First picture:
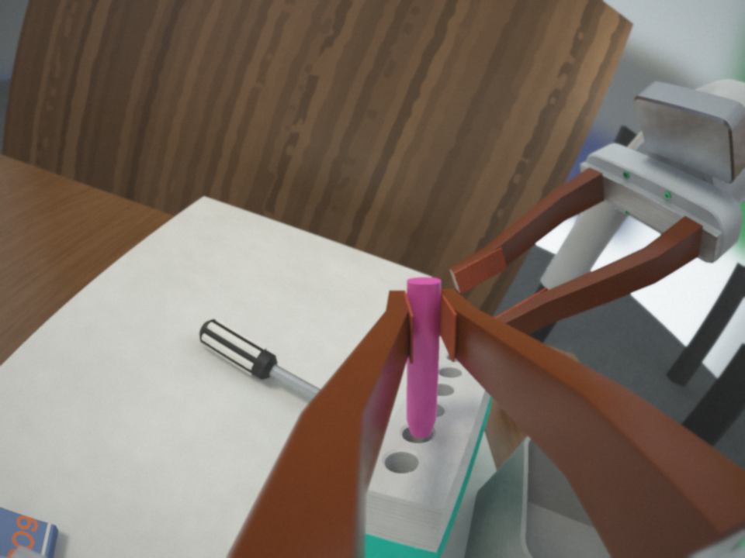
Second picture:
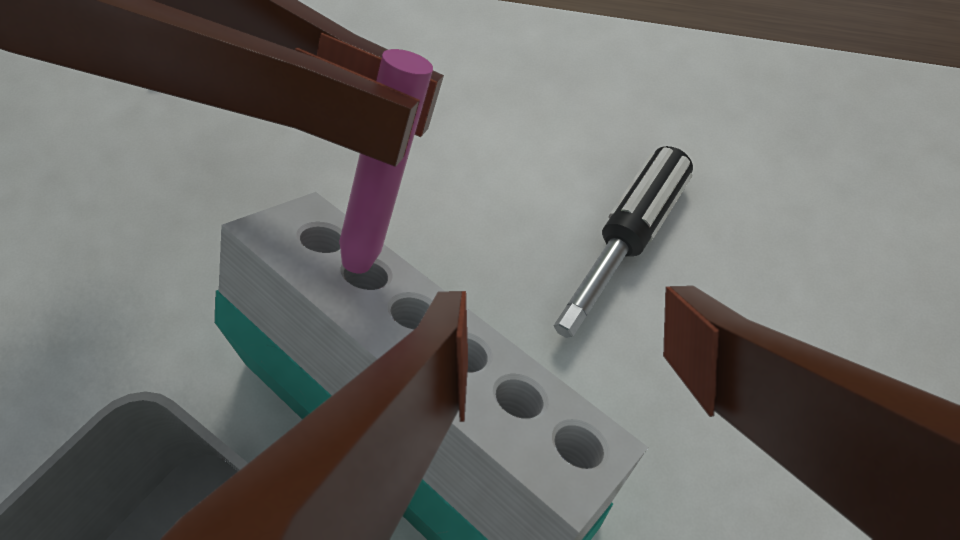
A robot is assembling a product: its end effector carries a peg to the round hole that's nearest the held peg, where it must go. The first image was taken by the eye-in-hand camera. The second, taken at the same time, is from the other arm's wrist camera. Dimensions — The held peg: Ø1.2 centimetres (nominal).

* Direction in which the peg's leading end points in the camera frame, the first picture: [0.02, 0.98, 0.21]
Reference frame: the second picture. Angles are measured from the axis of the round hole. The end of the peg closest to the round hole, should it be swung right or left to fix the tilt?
It should be swung right.
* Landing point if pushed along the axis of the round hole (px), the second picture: (354, 269)
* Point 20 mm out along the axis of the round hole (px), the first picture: (419, 391)
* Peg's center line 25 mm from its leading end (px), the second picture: (374, 192)
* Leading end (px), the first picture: (420, 432)
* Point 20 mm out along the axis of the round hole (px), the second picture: (378, 216)
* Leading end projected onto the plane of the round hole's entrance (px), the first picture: (420, 436)
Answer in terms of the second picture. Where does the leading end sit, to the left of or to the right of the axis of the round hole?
Left
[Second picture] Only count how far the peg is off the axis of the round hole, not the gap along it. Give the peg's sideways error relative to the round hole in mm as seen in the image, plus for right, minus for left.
-3.4 mm
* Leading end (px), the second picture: (356, 263)
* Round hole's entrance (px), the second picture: (366, 272)
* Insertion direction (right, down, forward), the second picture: [-0.26, 0.76, 0.60]
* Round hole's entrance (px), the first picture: (417, 432)
